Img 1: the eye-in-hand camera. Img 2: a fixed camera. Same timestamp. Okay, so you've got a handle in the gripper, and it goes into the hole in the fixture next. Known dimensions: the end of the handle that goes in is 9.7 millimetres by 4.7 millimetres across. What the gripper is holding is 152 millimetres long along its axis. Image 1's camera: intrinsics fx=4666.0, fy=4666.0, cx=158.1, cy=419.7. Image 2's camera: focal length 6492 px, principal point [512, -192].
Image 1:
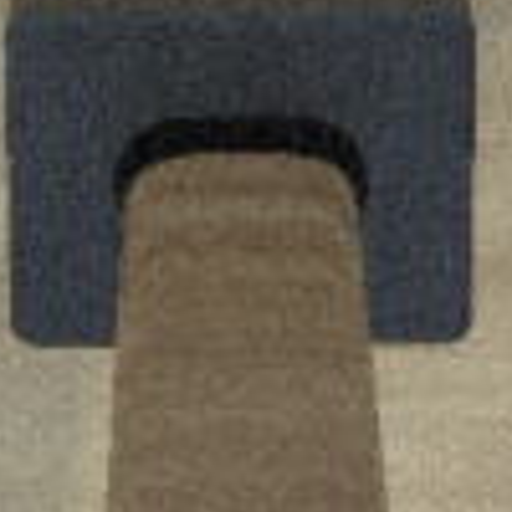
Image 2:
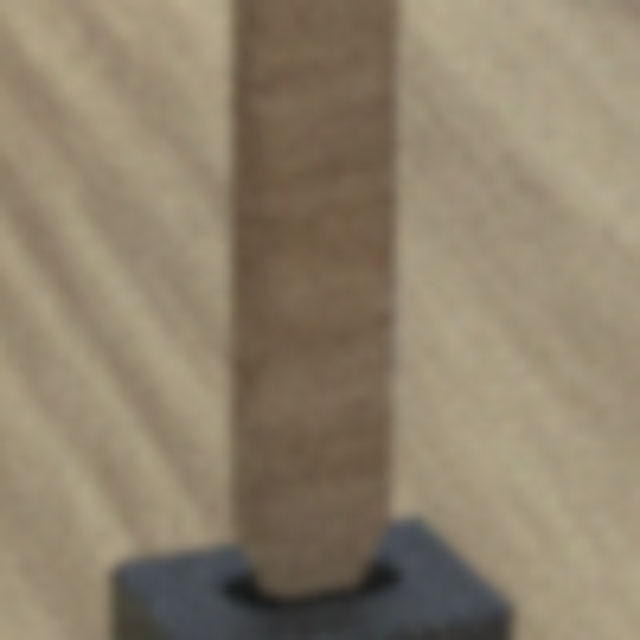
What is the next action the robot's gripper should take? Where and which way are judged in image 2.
It's lined up and straight, so slide it straight in.
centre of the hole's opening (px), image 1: [240, 183]
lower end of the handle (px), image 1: [240, 185]
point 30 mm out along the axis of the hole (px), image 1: [242, 419]
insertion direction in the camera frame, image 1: [0.01, -0.33, 0.94]
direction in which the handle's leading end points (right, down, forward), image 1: [0.01, -0.33, 0.94]
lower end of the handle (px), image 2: [311, 581]
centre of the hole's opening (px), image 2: [311, 583]
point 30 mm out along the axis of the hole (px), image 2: [313, 88]
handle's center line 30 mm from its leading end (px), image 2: [314, 85]
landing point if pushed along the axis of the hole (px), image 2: [311, 583]
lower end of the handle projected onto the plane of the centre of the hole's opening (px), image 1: [240, 184]
